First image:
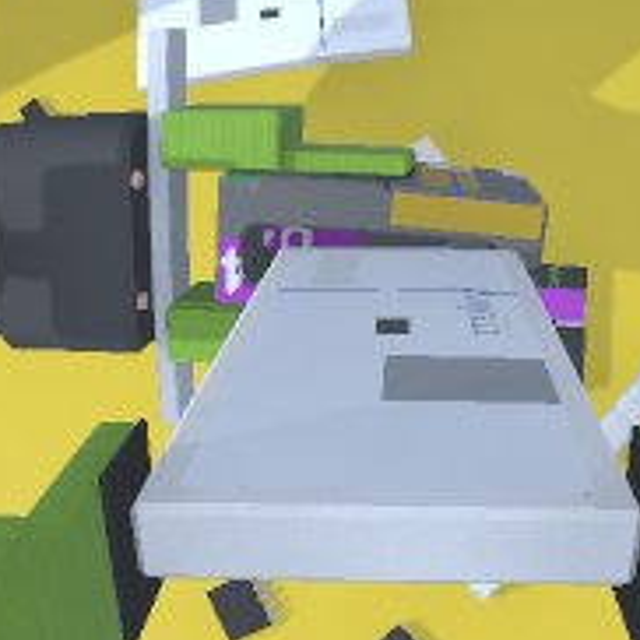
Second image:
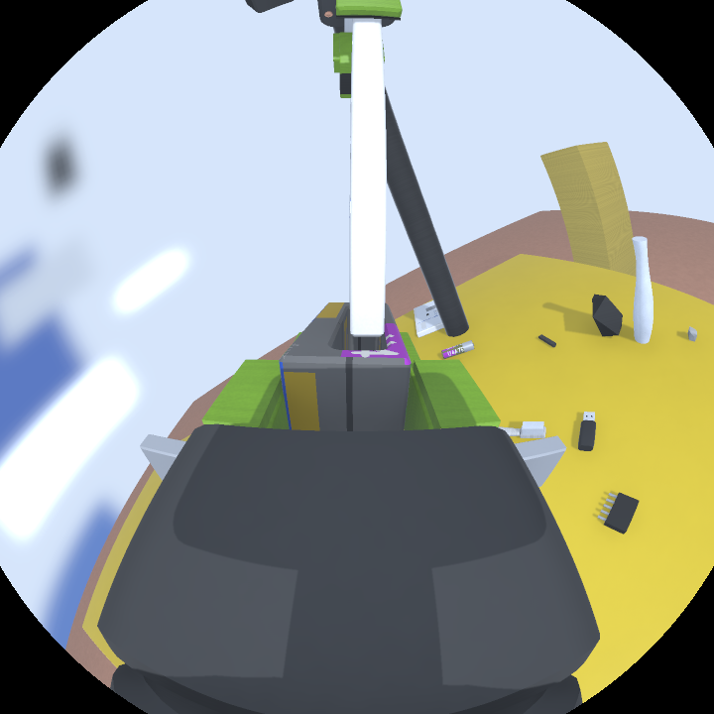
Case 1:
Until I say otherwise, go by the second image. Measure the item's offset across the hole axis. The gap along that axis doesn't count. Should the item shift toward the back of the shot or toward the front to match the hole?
Toward the front
